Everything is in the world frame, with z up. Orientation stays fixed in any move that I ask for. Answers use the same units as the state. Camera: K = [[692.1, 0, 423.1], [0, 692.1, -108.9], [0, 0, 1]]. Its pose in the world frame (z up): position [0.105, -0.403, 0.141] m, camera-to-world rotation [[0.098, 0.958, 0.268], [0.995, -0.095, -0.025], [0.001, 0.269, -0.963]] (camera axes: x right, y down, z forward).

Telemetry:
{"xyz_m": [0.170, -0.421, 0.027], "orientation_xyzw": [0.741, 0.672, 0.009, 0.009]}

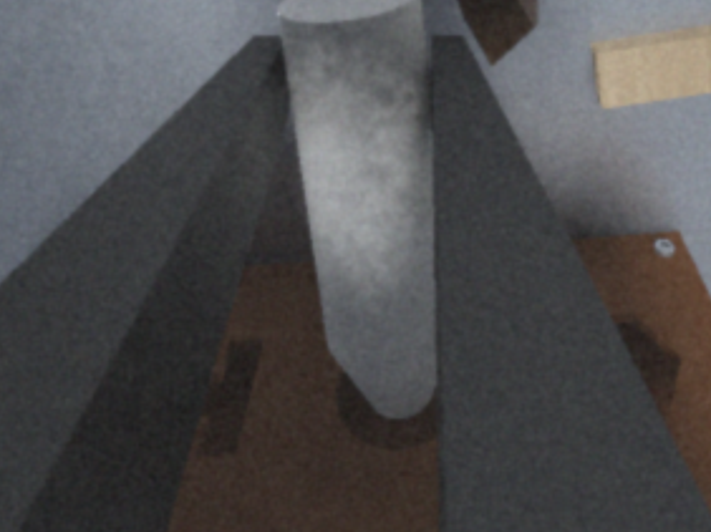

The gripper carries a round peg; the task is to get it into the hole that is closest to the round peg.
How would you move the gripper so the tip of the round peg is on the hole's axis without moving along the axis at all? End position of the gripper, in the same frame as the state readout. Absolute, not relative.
[0.170, -0.421, 0.024]
